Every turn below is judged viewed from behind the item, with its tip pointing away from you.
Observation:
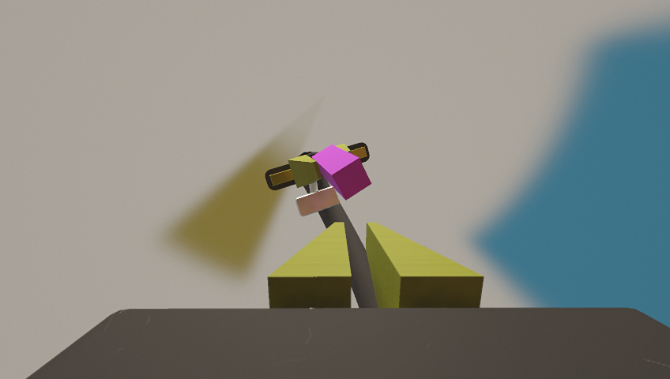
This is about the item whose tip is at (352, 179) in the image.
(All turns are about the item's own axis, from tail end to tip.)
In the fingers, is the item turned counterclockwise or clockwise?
Clockwise
